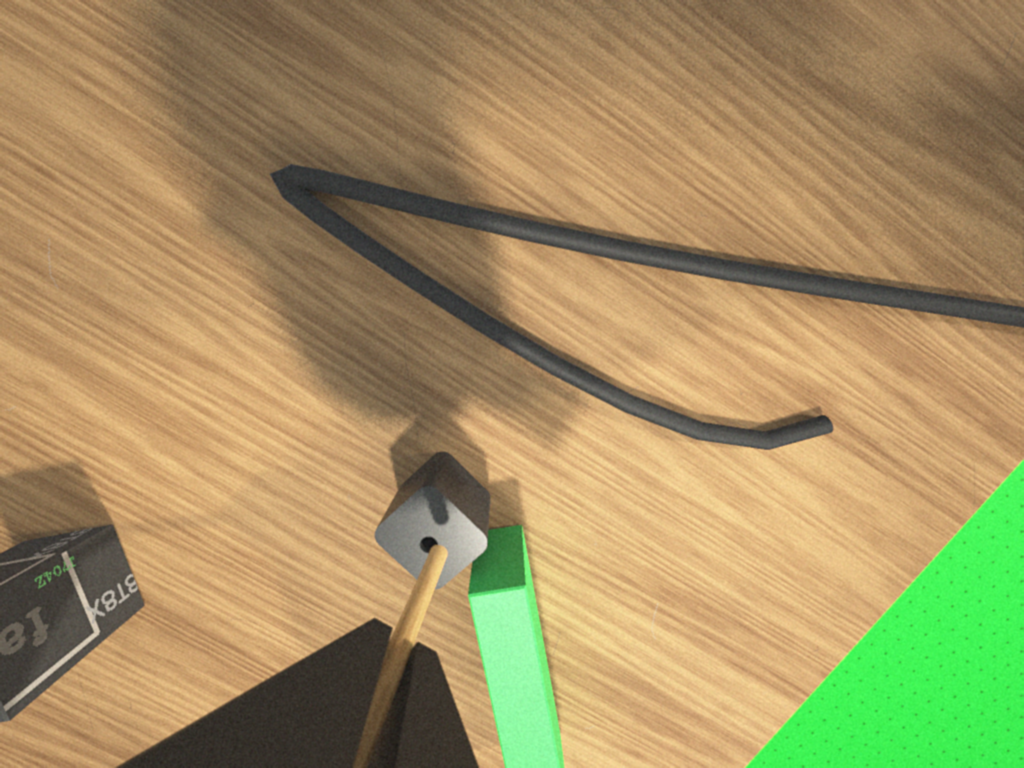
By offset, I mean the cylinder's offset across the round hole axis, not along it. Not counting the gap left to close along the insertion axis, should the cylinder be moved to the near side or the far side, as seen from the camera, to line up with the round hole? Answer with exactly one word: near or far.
far

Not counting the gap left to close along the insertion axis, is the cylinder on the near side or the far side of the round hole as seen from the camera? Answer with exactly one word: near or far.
near

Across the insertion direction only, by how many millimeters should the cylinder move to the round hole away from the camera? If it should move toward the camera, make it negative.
+4 mm

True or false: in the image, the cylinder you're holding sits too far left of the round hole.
False

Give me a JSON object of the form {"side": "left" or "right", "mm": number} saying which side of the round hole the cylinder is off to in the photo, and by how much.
{"side": "right", "mm": 3}

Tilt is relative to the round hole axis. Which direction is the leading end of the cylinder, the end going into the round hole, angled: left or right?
right

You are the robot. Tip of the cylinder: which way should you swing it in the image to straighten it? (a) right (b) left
b

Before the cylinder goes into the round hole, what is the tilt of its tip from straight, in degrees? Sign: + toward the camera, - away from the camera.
+2°

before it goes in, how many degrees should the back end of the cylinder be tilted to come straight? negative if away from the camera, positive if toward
+2°
